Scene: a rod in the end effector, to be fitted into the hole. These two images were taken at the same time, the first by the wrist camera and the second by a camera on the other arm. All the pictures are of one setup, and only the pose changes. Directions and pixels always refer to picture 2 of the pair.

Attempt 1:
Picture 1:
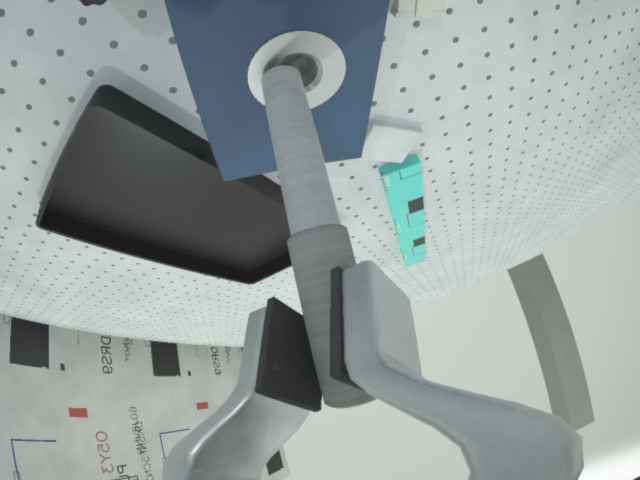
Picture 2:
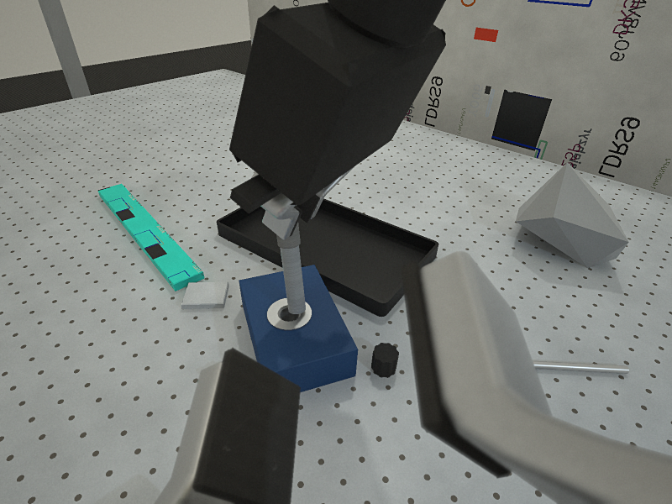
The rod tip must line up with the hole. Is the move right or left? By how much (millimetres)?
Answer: left, 4.9 mm
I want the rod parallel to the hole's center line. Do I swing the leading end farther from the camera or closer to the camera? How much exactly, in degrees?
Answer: farther, 13 degrees
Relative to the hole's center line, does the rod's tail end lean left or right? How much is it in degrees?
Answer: left, 4 degrees
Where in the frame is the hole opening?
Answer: (289, 313)

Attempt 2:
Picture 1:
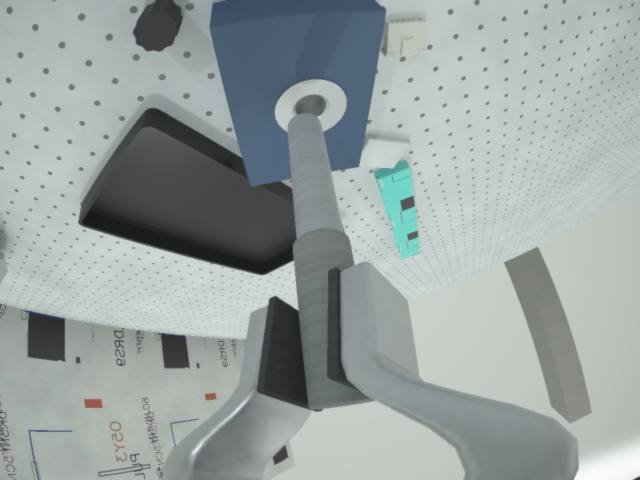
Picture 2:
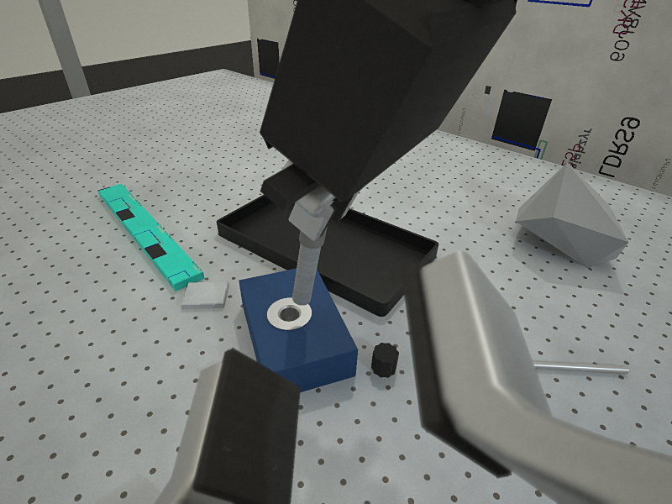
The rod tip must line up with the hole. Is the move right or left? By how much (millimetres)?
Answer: left, 7.7 mm
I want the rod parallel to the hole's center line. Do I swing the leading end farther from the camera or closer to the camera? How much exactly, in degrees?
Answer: closer, 5 degrees
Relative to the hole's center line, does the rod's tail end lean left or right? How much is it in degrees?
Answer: right, 8 degrees
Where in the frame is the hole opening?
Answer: (289, 313)

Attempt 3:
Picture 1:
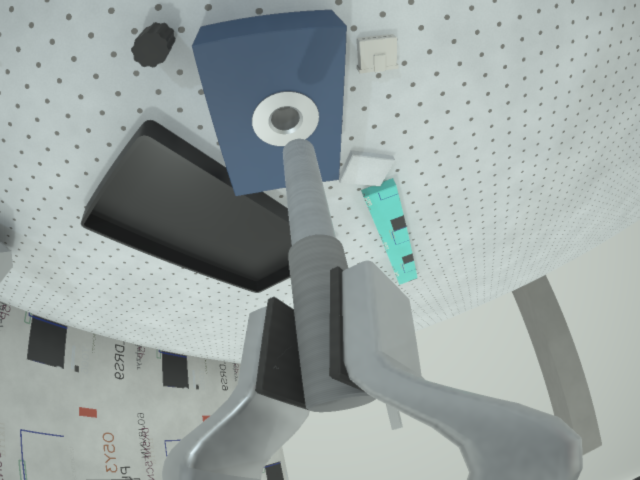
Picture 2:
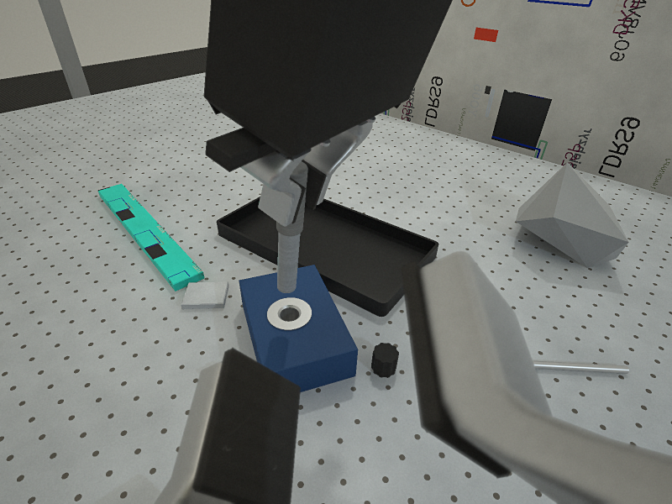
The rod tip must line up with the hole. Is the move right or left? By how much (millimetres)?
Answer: right, 0.7 mm
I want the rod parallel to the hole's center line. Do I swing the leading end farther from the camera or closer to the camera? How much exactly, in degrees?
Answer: closer, 8 degrees
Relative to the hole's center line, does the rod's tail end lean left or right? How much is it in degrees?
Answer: right, 4 degrees
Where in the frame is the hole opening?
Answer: (289, 313)

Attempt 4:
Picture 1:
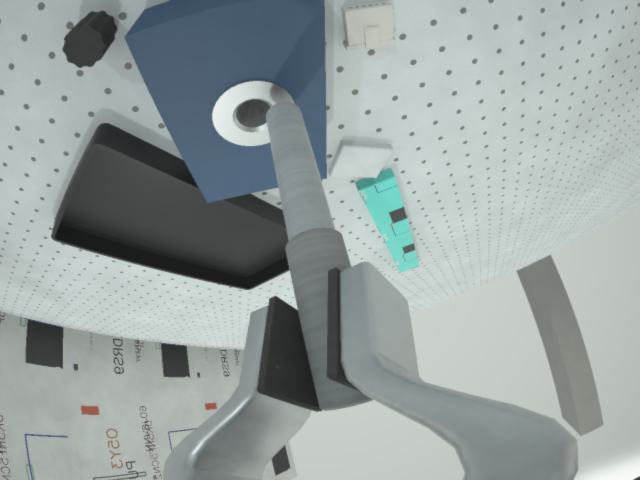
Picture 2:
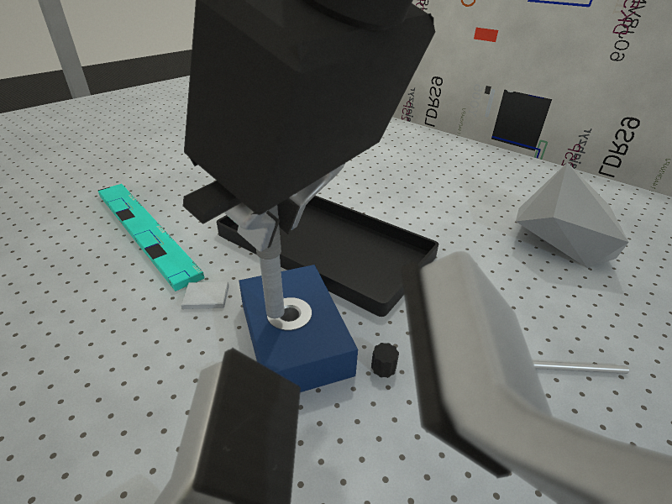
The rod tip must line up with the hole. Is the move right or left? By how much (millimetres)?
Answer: right, 8.5 mm
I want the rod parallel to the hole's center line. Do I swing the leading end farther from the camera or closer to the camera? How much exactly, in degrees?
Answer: farther, 1 degree
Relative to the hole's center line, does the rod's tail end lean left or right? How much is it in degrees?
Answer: left, 1 degree
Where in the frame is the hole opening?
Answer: (289, 313)

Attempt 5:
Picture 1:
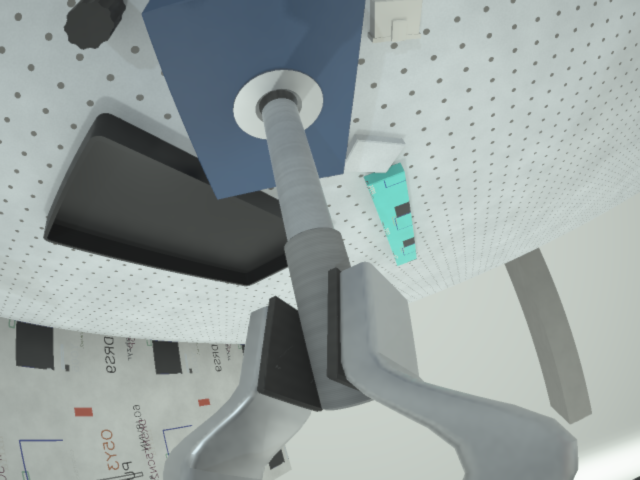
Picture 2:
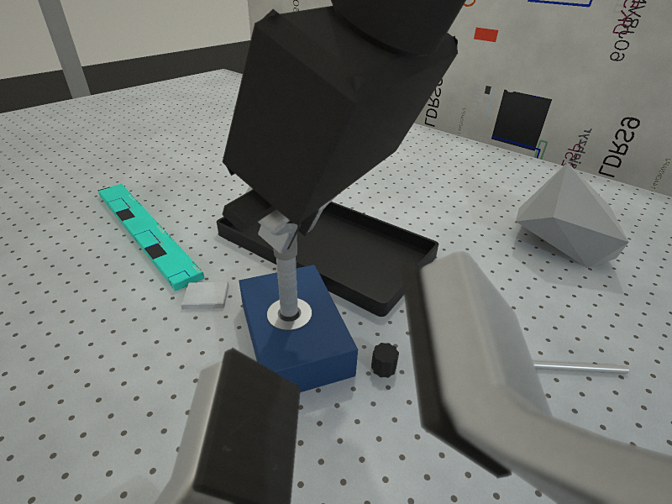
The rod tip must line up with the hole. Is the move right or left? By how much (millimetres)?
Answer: right, 0.1 mm
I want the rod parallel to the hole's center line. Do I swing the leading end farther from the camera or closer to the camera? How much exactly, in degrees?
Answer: 0 degrees
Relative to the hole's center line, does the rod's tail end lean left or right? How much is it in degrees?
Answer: 0 degrees
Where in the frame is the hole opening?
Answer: (289, 313)

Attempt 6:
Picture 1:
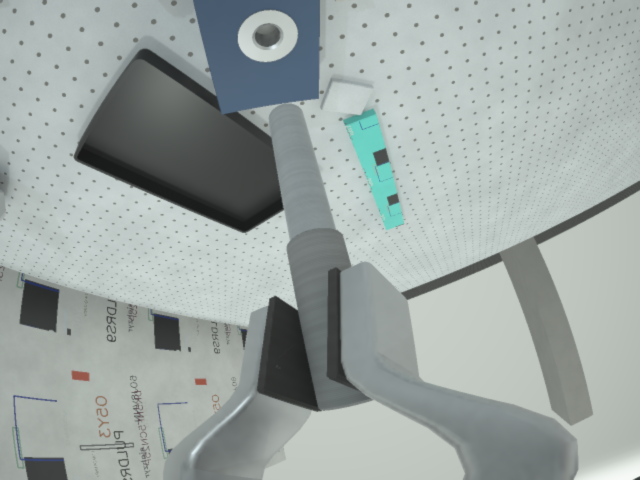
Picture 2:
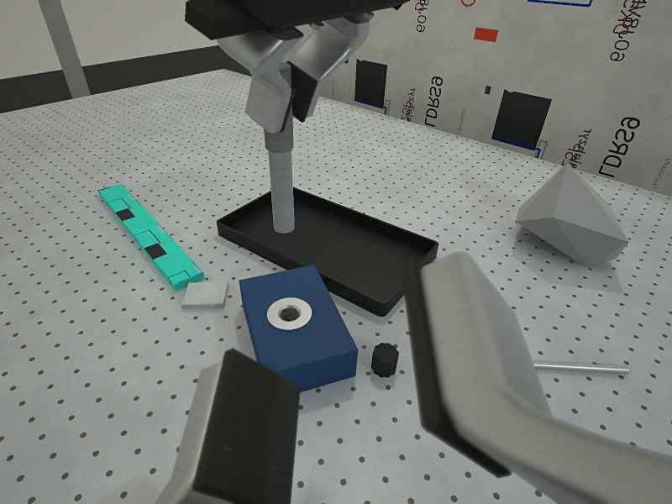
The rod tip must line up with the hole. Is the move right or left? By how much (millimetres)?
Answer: 0.0 mm
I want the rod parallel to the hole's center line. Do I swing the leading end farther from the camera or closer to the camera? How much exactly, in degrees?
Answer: 0 degrees
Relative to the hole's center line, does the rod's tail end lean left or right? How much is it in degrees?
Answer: 0 degrees
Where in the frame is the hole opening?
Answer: (289, 313)
